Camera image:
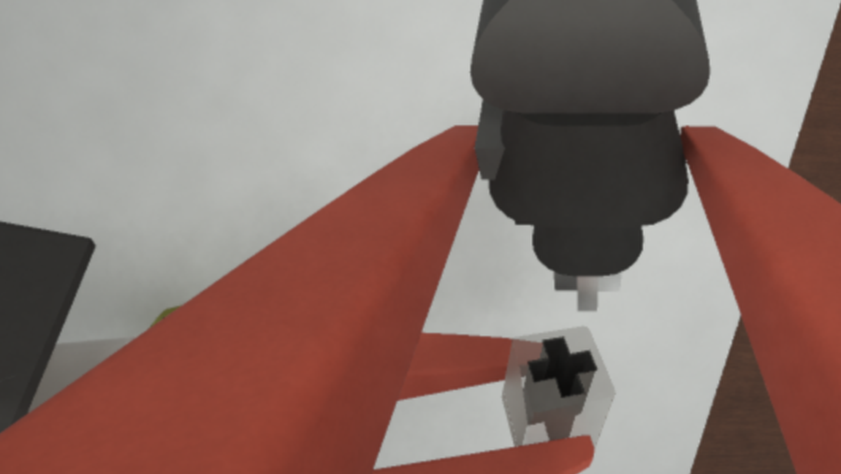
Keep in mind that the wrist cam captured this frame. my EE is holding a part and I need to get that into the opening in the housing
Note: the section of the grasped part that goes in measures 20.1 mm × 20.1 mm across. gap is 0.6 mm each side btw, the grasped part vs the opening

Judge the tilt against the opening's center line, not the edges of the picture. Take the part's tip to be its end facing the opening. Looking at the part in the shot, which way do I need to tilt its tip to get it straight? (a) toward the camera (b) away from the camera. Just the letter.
a
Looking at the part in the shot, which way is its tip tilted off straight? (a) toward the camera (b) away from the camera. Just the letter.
b
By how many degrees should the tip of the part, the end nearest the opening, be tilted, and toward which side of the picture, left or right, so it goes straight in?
7° to the left
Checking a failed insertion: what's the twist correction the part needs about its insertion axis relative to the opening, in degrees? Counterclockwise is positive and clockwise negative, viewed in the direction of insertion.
18°
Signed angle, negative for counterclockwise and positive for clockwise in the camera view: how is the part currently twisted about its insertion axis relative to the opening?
18°
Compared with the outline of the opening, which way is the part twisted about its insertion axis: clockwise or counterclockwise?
It's twisted clockwise.
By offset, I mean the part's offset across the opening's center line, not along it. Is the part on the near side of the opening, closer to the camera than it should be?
No
